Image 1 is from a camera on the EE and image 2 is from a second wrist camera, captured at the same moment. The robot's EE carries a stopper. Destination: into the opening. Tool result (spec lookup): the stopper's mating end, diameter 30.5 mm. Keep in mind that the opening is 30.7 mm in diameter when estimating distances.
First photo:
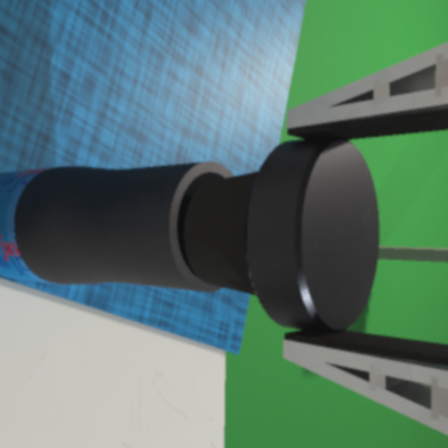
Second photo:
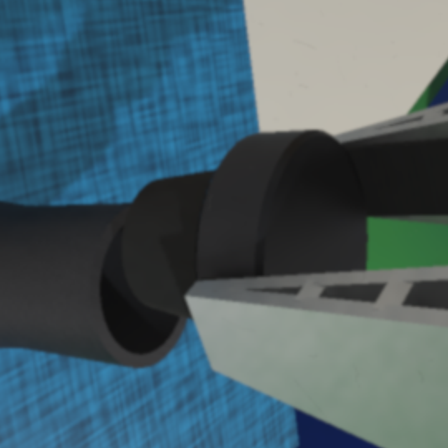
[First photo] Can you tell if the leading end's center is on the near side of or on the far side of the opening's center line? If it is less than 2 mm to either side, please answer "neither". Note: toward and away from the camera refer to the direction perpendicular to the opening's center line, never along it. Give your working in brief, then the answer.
The first photo: leading end at [215, 232], opening at [212, 226]
The second photo: leading end at [162, 243], opening at [145, 285]
Let g be the gap along the axis, d the offset away from the first photo's camera, and s the offset downward in the first photo
s ≈ 1.6 mm
In the first photo it looks 0.9 mm out along the axis: 0.8 g + 0.6 d = 0.9
In the second photo it looks -8.7 mm across the axis (down is positive): 0.79 d + 0.61 s = -8.7
Solving: g = 10.3 mm, d = -12.2 mm
=> Near side
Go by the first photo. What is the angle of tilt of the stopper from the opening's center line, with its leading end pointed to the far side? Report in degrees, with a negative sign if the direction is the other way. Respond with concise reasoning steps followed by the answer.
Leading end at [215, 232]
30 mm back along its center line: [330, 234]
If it were straight, that would be at [327, 234]
The difference has a component of 2.8 px to the far side
At about 2.16 px/mm, that's 2.8 / 2.16 = 1.3 mm
Its rear end leans asin(1.3 / 30) = 2° that way, so its leading end points to the near side
=> -2
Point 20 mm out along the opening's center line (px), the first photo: [275, 227]
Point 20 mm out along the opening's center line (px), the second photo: [224, 290]
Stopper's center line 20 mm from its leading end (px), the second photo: [251, 249]
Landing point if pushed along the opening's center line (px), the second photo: [123, 242]
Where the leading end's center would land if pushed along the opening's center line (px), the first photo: [184, 232]
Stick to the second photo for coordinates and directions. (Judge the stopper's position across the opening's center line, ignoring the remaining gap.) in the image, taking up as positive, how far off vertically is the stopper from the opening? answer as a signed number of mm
+9.0 mm
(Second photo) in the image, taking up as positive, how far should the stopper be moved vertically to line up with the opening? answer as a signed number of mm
-9.0 mm
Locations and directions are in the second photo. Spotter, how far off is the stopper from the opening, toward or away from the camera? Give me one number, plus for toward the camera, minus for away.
+8.4 mm
